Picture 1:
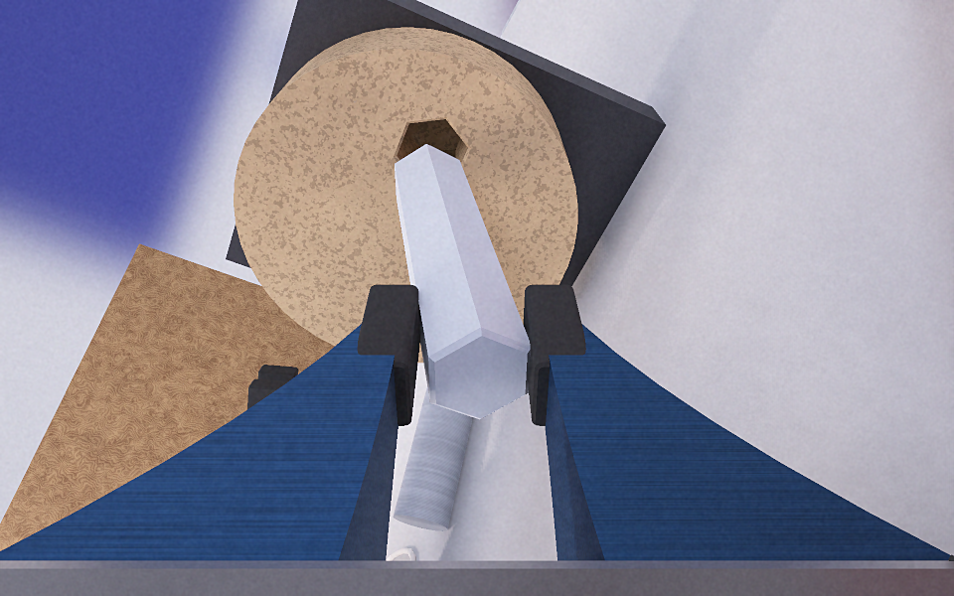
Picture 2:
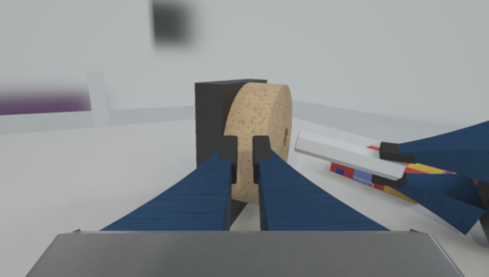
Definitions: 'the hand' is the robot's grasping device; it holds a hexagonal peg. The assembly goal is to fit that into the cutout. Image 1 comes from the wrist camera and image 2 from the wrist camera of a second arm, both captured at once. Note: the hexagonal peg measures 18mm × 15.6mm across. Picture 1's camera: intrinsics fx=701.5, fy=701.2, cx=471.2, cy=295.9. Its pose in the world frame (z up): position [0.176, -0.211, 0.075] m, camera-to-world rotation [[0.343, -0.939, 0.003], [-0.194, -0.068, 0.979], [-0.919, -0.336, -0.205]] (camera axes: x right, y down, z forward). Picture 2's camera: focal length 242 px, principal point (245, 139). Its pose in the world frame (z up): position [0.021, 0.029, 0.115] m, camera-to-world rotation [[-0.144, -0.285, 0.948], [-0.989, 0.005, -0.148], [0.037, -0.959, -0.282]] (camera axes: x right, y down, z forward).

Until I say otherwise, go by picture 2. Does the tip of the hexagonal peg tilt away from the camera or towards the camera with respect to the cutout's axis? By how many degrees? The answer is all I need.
5° towards
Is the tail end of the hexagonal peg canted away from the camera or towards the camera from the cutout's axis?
Away
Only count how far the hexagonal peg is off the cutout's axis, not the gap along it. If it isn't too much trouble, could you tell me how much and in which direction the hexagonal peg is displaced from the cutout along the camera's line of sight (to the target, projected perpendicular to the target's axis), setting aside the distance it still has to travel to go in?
3 mm toward the camera
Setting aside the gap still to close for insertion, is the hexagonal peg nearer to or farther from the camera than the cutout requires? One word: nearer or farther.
nearer
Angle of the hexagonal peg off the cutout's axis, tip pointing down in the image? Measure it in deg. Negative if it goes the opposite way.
-8
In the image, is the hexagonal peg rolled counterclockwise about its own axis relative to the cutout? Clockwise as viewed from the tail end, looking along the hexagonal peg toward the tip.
Yes
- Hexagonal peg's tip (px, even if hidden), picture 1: (427, 178)
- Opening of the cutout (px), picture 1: (432, 152)
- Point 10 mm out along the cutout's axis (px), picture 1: (430, 167)
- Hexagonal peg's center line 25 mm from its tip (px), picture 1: (439, 224)
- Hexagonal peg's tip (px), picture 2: (296, 140)
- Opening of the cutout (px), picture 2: (285, 137)
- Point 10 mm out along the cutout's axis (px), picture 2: (298, 139)
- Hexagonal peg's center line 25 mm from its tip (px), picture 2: (328, 149)
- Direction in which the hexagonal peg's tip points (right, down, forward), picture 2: [-0.93, -0.27, 0.25]
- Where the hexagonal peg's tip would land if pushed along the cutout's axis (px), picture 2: (285, 139)
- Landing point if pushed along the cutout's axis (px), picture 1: (429, 164)
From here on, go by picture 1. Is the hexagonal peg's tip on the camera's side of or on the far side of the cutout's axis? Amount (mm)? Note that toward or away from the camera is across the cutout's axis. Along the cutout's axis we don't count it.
3 mm to the far side
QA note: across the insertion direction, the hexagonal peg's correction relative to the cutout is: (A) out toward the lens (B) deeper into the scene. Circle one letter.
A
